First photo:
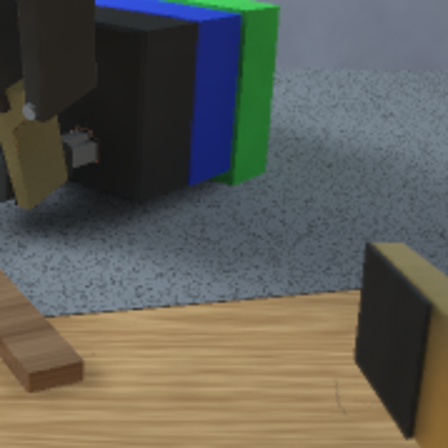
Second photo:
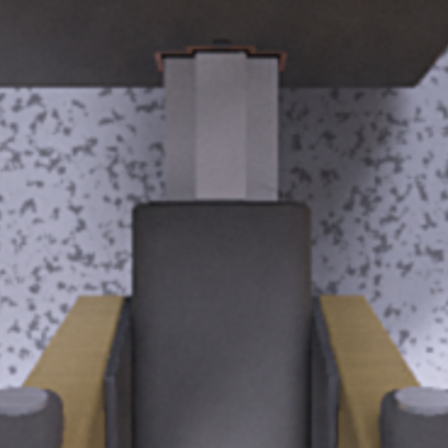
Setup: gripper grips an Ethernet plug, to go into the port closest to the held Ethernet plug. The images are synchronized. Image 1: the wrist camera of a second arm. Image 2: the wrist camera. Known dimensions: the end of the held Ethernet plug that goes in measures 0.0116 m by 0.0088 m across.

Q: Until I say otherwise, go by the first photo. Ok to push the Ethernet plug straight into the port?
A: Yes. It's lined up and straight, so slide it straight in.
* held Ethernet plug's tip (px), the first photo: (83, 147)
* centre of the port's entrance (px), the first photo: (84, 146)
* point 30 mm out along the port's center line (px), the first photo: (21, 166)
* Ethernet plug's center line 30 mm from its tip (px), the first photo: (20, 167)
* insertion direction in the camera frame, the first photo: [0.67, -0.30, 0.68]
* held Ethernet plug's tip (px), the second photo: (220, 63)
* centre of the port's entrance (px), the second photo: (220, 61)
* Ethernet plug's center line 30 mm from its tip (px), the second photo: (221, 349)
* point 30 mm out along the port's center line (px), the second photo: (220, 348)
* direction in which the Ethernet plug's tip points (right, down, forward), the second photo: [0.00, -1.00, 0.00]
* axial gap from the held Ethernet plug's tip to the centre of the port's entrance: 0 mm
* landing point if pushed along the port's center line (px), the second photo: (220, 62)
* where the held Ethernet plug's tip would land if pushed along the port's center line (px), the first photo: (83, 147)
